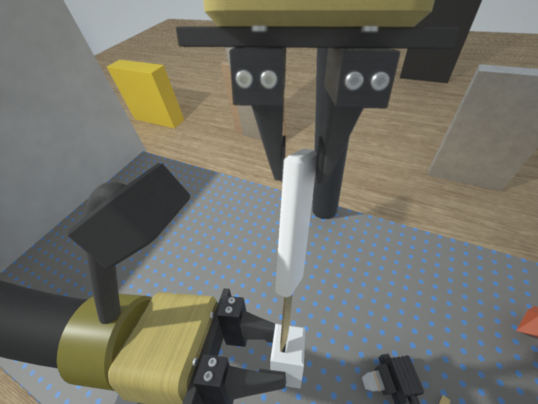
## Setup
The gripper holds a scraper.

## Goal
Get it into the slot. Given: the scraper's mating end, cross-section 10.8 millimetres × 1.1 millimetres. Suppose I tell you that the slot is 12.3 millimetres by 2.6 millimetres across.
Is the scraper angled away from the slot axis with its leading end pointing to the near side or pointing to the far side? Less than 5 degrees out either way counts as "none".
Near side

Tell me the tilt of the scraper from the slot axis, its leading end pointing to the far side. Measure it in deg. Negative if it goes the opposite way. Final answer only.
-10.0

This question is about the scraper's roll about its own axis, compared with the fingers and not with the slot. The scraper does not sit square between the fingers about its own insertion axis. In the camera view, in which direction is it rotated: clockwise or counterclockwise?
Clockwise

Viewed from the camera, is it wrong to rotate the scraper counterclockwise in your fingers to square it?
No

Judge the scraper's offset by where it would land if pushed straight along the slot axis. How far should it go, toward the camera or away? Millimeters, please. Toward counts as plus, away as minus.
-3.1 mm

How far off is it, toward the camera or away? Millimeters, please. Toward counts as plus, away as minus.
+3.1 mm

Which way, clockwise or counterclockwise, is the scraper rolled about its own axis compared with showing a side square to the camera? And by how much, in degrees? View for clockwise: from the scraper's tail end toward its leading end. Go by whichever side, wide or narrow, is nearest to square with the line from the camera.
Clockwise, 20.2 degrees

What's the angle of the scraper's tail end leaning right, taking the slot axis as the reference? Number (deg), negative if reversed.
+1.4

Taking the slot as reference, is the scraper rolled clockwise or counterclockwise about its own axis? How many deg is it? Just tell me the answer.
Clockwise, 19.6 degrees
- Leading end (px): (283, 346)
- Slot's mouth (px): (284, 343)
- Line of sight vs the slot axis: 28.5 degrees
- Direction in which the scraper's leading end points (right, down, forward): [-0.04, 0.91, 0.41]
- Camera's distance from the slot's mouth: 19.8 cm
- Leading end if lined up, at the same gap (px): (284, 341)
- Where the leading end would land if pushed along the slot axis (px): (283, 347)
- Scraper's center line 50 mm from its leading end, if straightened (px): (286, 296)
